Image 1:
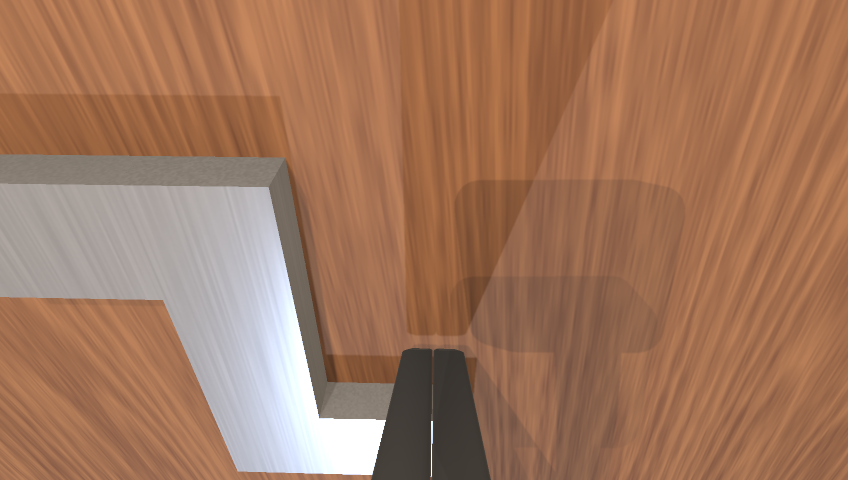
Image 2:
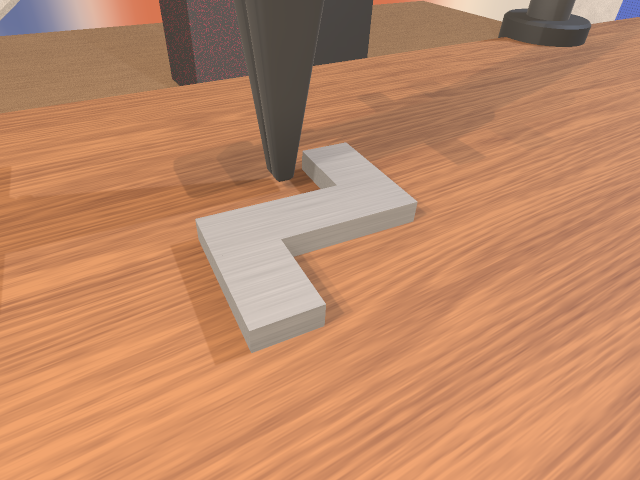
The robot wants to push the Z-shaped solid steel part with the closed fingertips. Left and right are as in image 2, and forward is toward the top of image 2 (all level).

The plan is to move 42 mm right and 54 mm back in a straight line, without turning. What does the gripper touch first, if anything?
The Z-shaped solid steel part
